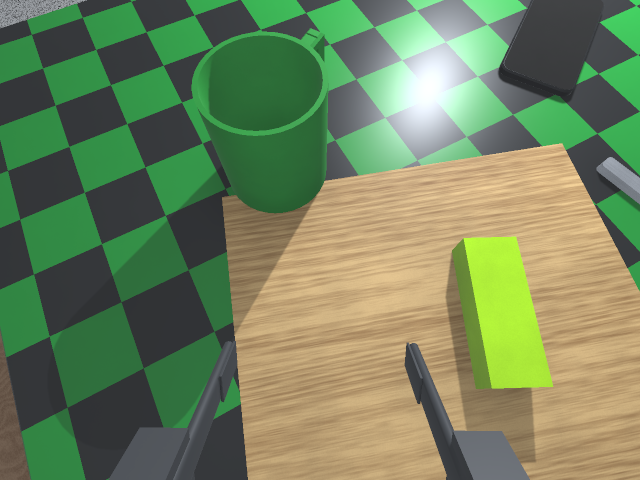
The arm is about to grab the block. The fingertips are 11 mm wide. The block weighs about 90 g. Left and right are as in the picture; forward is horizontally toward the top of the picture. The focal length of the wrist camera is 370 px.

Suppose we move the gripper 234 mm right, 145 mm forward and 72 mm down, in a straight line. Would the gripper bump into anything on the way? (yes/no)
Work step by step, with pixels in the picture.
Path of the gripper's tip: (321, 353) to (633, 160)
Height above the table: 111 mm to 39 mm
Nothing is in the way.
Answer: no
